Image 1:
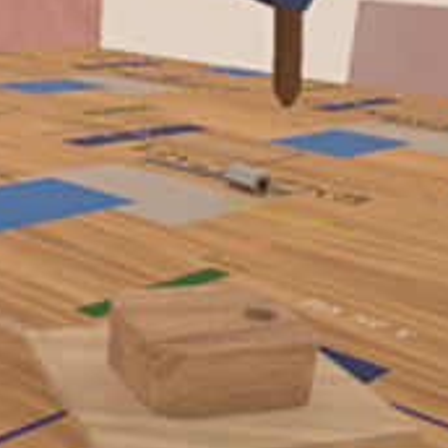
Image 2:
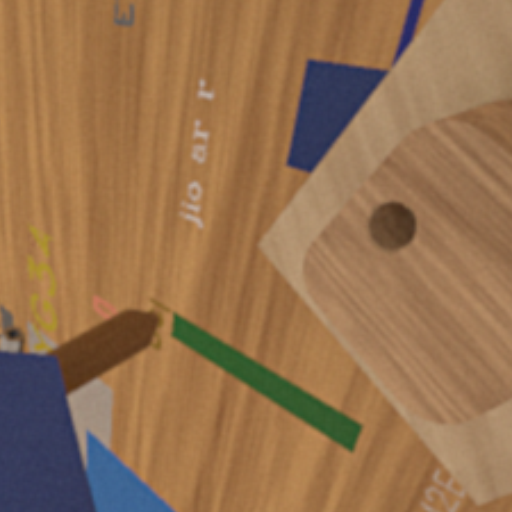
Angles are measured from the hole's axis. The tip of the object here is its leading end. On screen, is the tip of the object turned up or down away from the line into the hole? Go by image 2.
up
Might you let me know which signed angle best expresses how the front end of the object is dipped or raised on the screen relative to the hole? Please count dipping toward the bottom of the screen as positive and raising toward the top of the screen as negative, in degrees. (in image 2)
-6°
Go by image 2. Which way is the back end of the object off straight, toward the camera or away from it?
Toward the camera, by 2°.
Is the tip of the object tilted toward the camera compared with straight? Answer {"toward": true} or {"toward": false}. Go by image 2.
{"toward": false}
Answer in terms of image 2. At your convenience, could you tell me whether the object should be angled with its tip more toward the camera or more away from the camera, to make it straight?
Toward
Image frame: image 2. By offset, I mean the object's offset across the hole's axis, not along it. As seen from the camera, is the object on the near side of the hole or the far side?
far
